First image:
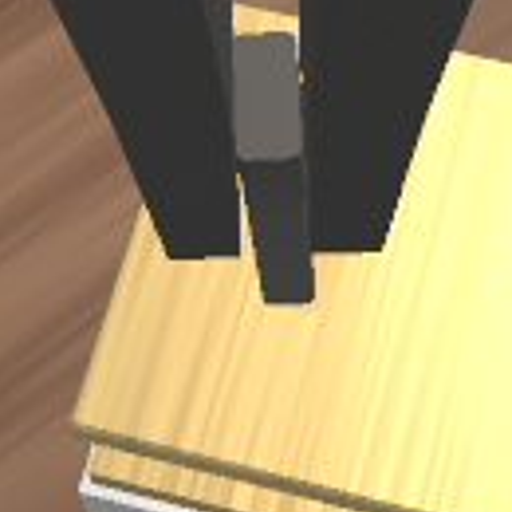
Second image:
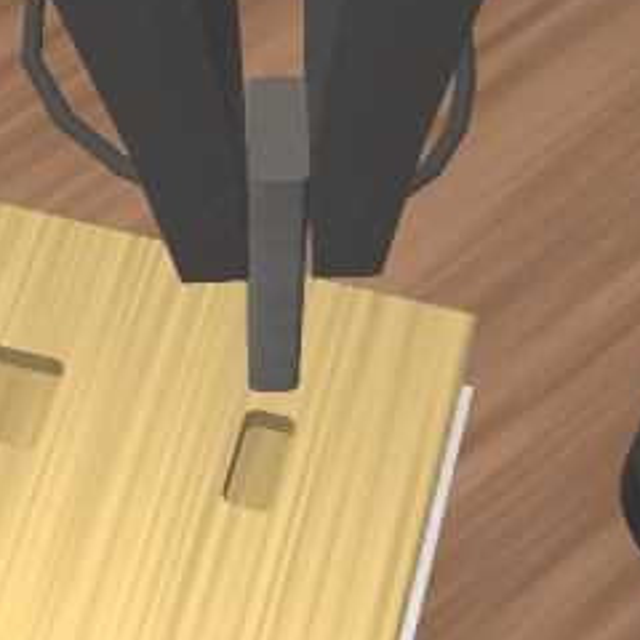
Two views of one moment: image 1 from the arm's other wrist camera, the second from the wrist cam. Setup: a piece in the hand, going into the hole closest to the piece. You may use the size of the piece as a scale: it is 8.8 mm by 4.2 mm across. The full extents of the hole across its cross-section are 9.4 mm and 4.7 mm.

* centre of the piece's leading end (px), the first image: [286, 251]
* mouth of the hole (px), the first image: [304, 260]
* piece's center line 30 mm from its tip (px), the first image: [266, 97]
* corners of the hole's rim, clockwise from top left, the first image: [292, 206], [344, 218], [317, 315], [264, 303]
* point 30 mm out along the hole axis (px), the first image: [299, 101]
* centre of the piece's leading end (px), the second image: [272, 344]
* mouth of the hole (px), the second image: [259, 459]
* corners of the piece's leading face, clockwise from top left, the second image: [246, 299], [295, 298], [299, 391], [248, 392]
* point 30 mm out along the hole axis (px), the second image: [253, 305]
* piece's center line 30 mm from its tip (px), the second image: [278, 130]
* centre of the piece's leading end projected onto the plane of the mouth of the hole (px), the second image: [273, 410]
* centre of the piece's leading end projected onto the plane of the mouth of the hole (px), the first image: [290, 312]

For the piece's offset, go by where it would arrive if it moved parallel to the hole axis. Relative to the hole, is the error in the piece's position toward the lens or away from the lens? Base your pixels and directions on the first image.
Toward the lens

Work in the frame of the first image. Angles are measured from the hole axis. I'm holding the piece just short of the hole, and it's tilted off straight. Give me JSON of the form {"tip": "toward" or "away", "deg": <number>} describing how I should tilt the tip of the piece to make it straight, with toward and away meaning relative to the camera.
{"tip": "toward", "deg": 3}

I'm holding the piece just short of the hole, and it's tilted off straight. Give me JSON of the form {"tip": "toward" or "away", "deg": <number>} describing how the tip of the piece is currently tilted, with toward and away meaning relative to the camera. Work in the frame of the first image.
{"tip": "away", "deg": 3}

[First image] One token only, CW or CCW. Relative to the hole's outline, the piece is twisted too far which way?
CCW

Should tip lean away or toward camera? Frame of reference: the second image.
away

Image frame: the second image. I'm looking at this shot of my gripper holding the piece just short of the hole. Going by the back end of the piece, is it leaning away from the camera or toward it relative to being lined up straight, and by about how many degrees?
Away from the camera, 3°

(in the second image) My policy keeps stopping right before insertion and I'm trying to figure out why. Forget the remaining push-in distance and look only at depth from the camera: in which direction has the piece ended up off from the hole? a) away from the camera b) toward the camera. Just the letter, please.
a

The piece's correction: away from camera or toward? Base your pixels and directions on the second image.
Toward the camera.
